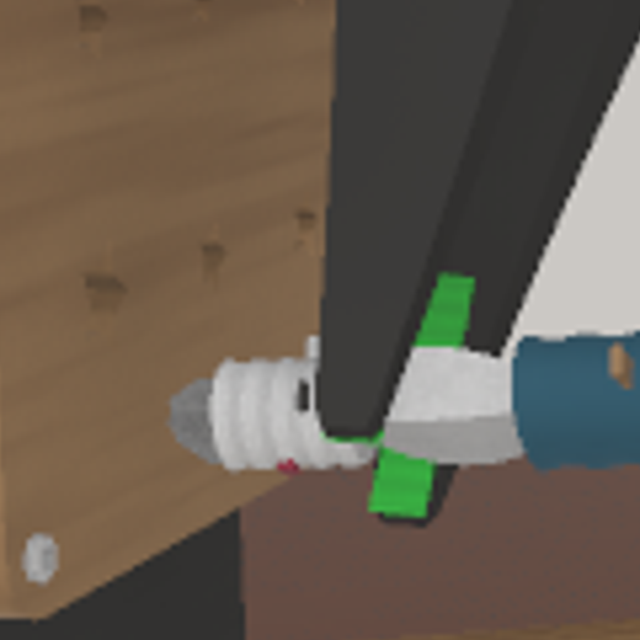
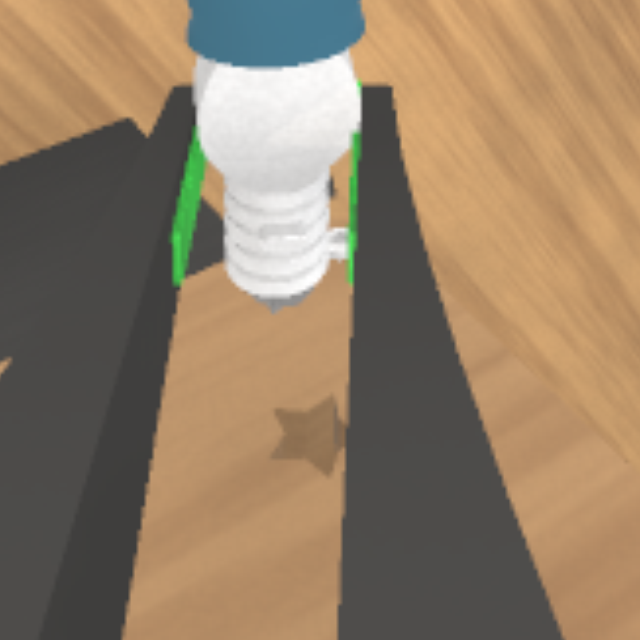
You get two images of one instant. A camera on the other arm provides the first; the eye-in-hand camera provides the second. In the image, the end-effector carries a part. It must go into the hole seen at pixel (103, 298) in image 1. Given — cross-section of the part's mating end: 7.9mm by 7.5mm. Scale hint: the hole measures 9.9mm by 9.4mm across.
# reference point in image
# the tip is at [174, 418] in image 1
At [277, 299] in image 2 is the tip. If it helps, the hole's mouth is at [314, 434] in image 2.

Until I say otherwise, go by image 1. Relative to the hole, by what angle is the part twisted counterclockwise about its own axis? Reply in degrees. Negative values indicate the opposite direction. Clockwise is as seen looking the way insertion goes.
-25.8

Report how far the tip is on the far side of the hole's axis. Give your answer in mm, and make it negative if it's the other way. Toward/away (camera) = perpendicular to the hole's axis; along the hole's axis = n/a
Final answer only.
0

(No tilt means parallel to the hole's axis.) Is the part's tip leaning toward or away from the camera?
It's leaning toward the camera.

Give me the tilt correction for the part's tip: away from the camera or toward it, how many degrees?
Away from the camera, 1.8°
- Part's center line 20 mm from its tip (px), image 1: [394, 409]
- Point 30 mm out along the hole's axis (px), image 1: [426, 305]
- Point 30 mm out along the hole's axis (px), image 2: [317, 169]
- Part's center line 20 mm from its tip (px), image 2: [276, 139]
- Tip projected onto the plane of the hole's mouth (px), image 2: [277, 357]
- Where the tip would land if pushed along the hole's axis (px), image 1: [98, 415]

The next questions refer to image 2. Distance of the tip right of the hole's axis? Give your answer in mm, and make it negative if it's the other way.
-4
